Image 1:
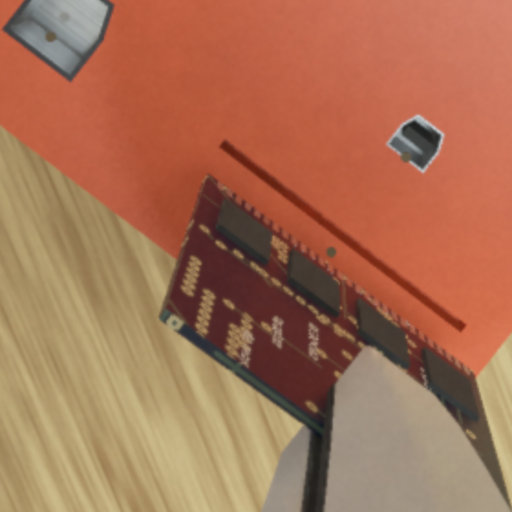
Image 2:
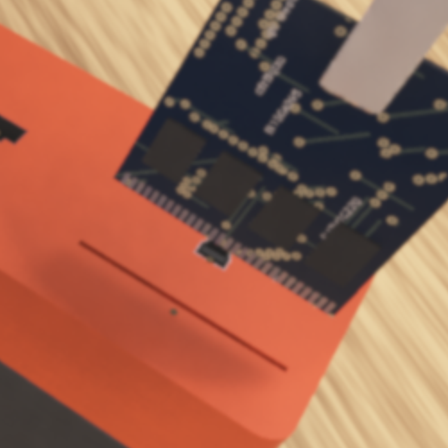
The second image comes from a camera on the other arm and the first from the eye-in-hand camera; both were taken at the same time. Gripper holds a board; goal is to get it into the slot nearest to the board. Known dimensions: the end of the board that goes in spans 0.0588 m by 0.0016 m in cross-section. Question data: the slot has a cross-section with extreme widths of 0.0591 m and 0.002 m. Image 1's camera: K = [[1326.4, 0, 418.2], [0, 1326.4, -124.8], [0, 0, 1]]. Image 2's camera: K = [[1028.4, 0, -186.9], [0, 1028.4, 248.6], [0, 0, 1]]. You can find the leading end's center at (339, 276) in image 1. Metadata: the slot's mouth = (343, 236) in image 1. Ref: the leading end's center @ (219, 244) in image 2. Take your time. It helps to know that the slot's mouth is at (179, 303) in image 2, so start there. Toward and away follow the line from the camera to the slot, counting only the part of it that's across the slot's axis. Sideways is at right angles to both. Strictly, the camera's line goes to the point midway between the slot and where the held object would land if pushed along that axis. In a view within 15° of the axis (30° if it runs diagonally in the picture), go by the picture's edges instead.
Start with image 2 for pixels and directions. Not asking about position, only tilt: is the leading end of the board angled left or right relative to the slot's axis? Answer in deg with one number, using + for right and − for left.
-2.7
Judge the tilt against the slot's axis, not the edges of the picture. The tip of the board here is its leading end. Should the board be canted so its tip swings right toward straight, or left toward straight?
Right
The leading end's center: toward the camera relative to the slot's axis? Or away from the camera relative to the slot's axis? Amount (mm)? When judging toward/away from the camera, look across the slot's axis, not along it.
Away, 0.2 mm
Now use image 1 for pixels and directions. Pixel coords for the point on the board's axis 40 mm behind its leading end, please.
(343, 371)
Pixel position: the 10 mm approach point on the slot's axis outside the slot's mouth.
(341, 252)
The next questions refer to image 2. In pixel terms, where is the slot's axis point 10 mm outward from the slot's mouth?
(195, 279)
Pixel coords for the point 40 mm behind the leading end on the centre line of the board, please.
(311, 124)
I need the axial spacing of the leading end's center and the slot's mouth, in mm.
23.7 mm
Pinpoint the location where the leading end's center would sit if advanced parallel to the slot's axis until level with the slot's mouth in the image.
(180, 303)
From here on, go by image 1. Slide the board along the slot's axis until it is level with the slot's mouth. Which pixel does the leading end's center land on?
(344, 235)
